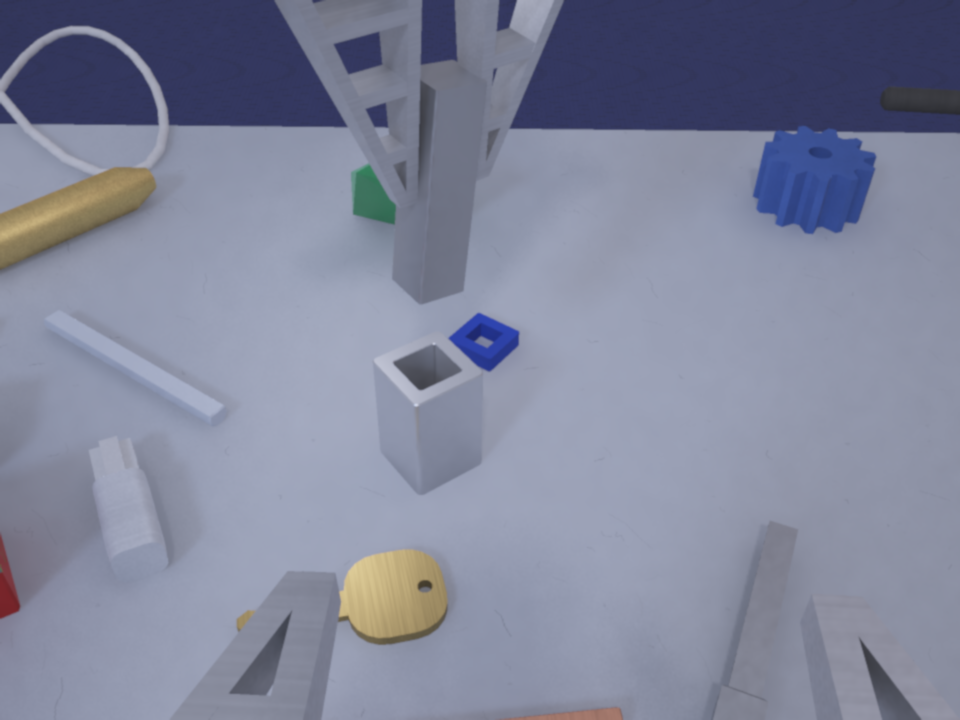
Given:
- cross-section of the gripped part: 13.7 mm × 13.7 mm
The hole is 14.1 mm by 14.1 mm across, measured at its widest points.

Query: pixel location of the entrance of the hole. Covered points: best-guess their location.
(427, 366)
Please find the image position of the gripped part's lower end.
(427, 284)
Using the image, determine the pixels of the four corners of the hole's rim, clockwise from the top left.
(392, 362), (434, 342), (463, 370), (420, 390)
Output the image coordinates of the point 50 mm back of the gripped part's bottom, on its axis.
(443, 98)
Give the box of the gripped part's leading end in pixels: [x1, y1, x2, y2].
[390, 265, 464, 305]
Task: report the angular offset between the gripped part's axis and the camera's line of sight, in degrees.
57 degrees
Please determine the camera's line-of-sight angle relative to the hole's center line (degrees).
48 degrees
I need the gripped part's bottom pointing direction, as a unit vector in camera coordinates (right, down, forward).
[-0.10, 0.79, 0.61]
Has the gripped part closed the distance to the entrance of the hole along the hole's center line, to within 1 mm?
No
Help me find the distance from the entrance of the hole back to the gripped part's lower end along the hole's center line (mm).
28 mm
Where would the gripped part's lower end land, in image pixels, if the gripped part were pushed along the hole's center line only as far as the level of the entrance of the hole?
(430, 365)
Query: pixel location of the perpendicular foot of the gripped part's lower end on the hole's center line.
(424, 285)
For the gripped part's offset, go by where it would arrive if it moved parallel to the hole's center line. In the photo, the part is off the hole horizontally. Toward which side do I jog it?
The left side
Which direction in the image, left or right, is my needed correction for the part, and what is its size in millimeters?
Left, 1 mm
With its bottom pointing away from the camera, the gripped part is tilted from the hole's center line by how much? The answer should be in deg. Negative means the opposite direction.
-4
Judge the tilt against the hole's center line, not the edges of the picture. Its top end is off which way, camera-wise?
Away from the camera.
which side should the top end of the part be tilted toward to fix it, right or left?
left
